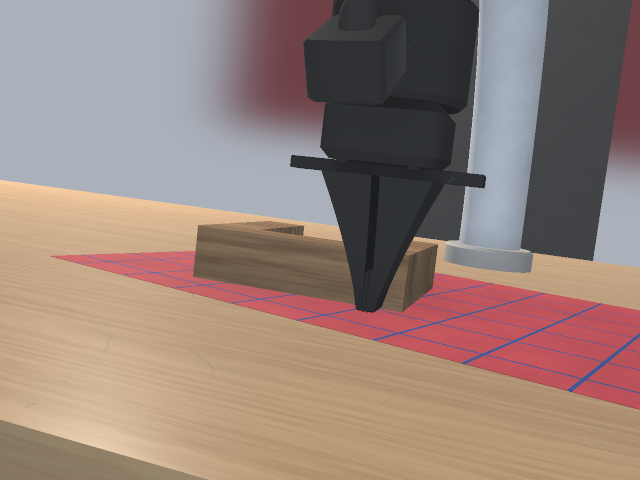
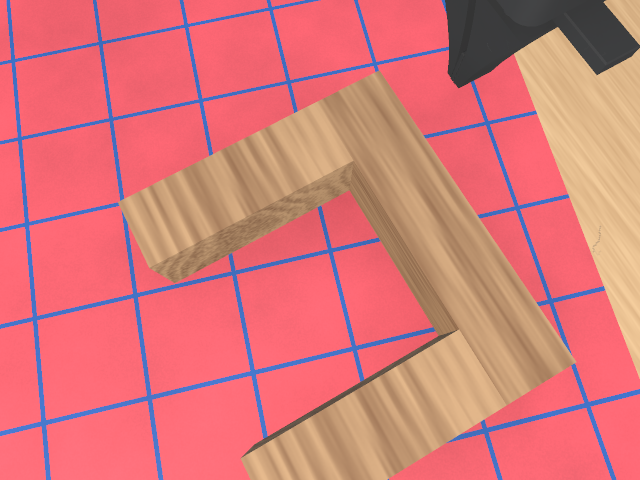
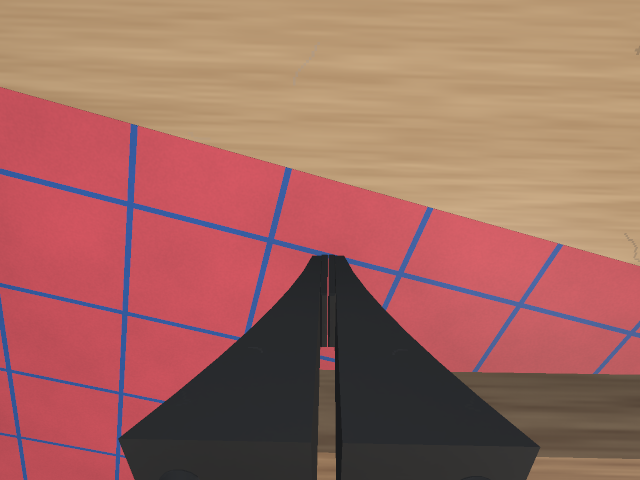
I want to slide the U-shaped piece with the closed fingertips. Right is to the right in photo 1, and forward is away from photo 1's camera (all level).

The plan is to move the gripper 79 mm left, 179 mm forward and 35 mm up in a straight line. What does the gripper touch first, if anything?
The U-shaped piece
